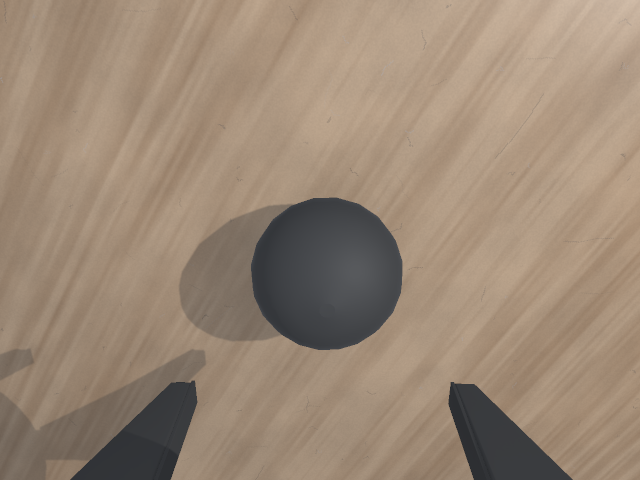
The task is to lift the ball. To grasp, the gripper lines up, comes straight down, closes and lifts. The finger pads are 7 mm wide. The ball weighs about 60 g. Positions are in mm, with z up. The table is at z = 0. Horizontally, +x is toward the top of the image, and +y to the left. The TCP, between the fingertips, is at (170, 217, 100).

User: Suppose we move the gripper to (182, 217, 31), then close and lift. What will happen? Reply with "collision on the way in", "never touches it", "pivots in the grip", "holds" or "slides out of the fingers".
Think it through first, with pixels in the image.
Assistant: Open fingertips: (237, 245) and (410, 246)
Their height above the table: 31 mm
Way in: clear.
The fingers overlap it by 25 mm from their tips.
Width at the pads: 53 mm
Once gripped, the pads press on it about 20° from head-on.
Weight: about 60 g
Center of mass: (326, 272), 12 mm horizontally from the middle of where it's gripped
The pads can hold that.
Answer: holds
